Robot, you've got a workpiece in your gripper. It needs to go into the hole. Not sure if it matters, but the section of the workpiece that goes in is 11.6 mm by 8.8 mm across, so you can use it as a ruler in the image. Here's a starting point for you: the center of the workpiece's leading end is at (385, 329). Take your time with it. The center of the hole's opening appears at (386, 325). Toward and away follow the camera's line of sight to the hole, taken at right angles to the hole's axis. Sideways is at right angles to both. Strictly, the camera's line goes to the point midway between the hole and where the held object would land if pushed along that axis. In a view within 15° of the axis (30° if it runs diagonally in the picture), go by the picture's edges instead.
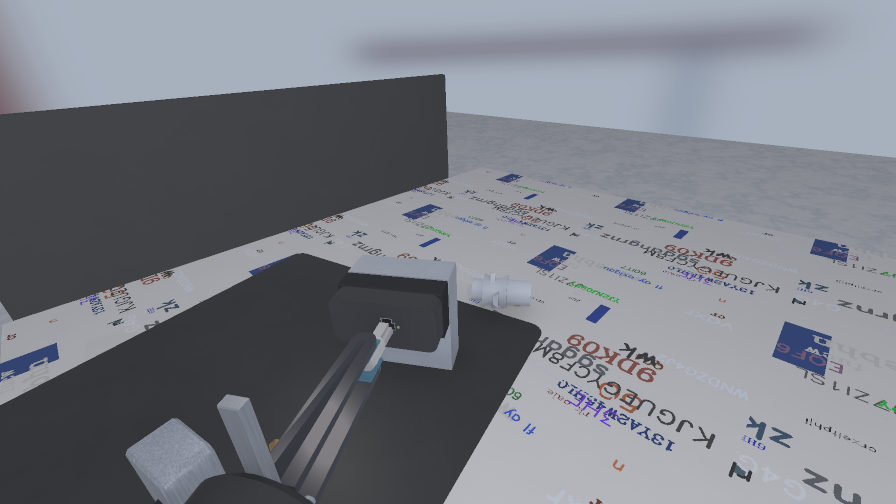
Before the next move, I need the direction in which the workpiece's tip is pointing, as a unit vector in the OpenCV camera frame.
[0.22, -0.46, 0.86]

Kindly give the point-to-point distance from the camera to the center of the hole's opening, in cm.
28.6 cm

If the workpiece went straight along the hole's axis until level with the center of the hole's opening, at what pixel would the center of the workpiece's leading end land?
(386, 325)
